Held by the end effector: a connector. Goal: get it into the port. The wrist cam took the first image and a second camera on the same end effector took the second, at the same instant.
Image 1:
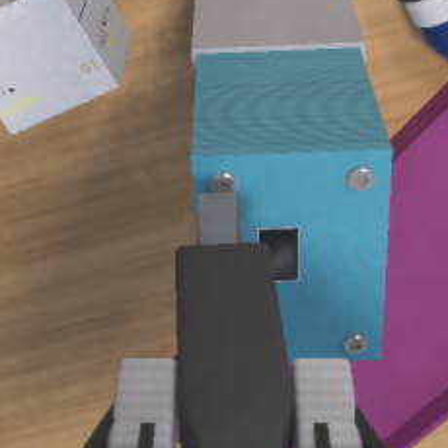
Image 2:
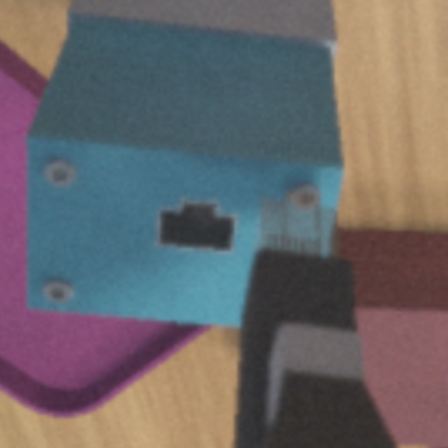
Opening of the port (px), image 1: (278, 255)
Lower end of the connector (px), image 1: (217, 219)
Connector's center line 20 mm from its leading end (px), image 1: (224, 298)
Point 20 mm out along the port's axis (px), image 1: (285, 329)
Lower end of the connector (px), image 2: (296, 218)
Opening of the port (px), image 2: (196, 230)
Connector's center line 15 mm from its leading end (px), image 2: (296, 288)
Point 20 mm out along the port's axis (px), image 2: (187, 314)
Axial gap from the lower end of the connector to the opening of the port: 8.6 mm
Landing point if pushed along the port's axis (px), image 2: (294, 186)
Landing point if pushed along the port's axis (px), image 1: (217, 191)
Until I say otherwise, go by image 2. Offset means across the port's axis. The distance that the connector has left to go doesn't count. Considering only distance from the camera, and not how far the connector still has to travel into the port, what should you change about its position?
Move it farther from the camera
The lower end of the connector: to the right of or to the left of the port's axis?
Right
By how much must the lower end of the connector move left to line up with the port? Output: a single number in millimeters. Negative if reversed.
+15.8
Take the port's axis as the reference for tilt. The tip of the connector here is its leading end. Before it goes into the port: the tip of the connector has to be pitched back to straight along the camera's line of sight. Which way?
Away from the lens
